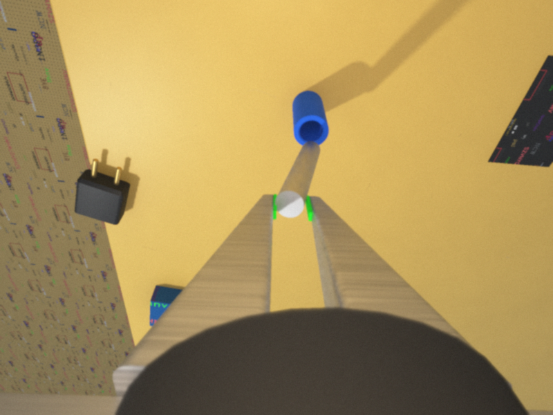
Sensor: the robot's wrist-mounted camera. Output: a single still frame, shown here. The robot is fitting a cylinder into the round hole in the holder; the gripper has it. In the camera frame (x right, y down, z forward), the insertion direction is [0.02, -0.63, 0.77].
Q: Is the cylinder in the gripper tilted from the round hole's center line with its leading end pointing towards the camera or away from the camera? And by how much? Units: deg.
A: Away, 16°
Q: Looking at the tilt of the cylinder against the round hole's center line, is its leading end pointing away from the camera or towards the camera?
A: Away
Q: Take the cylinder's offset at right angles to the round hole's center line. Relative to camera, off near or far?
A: Far
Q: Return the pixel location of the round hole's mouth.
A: (311, 132)
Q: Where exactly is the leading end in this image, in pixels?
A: (310, 150)
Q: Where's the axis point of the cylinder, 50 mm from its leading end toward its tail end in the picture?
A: (301, 174)
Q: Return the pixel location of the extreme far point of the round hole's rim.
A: (312, 142)
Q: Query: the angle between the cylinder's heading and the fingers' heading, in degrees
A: 11°
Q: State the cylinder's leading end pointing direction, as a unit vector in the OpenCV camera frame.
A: [0.19, -0.41, 0.89]
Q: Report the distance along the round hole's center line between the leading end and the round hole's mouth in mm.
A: 10 mm
